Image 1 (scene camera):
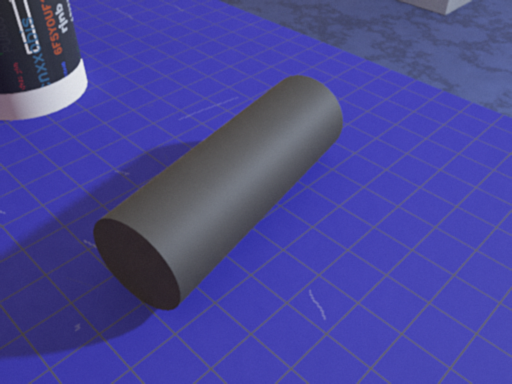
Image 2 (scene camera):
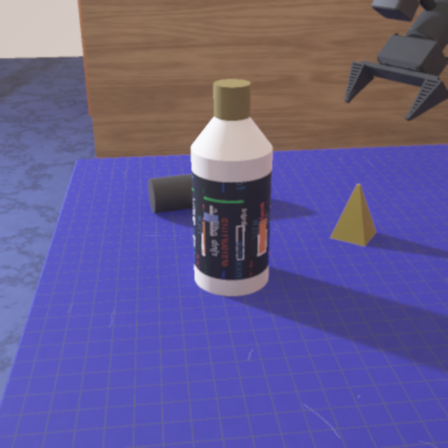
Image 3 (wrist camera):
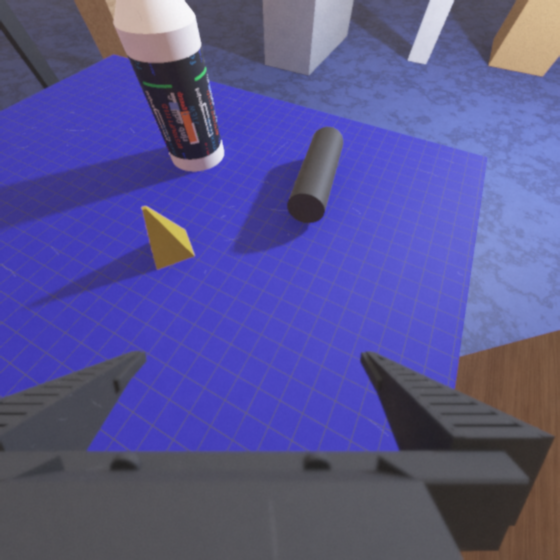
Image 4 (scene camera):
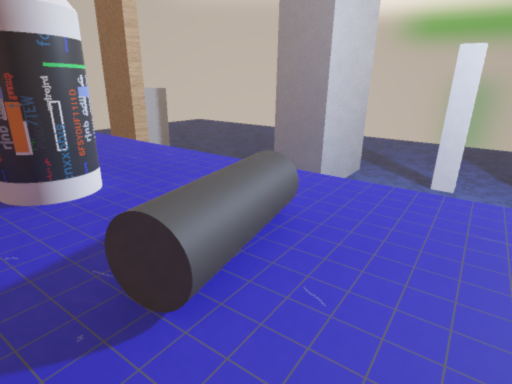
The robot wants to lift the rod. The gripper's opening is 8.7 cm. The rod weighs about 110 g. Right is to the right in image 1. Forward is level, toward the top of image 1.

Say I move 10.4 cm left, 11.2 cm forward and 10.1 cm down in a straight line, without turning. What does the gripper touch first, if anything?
The table
